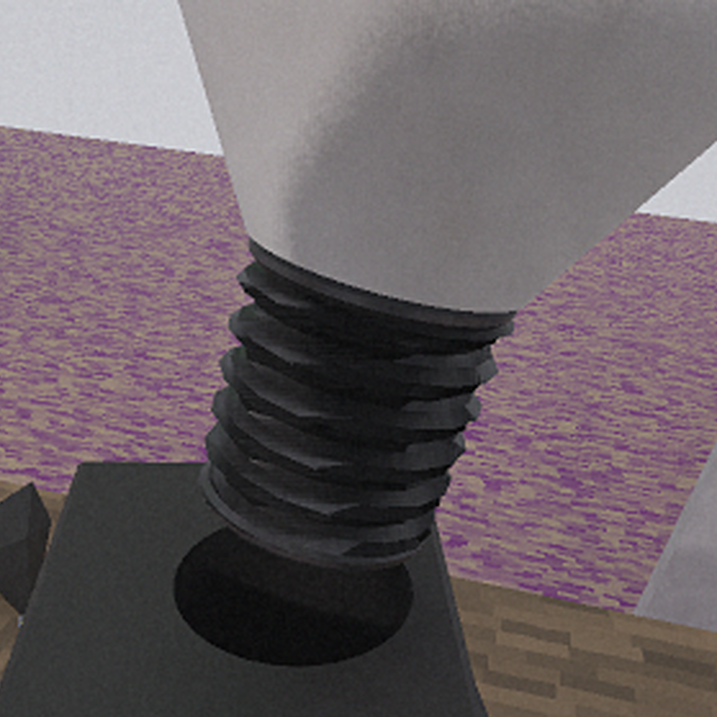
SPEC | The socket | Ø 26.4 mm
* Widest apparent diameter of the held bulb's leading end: 218 px
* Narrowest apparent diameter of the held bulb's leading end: 101 px
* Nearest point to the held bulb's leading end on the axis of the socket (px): (294, 528)
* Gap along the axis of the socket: 7.3 mm
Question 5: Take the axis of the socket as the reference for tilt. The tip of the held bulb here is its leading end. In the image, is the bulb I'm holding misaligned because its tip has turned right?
No
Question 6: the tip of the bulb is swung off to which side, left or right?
left
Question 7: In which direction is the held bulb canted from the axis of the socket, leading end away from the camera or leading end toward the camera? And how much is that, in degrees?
6 degrees toward
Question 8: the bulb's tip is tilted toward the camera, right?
yes
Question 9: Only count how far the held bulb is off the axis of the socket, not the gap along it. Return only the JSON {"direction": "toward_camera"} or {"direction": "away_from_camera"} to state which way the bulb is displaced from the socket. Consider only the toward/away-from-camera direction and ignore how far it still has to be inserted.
{"direction": "away_from_camera"}
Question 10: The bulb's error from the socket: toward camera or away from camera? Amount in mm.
Away from camera, 3.8 mm.
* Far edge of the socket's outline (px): (296, 515)
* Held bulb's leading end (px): (312, 508)
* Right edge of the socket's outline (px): (413, 588)
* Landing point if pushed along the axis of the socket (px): (309, 562)
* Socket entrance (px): (292, 582)
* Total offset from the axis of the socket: 4.2 mm
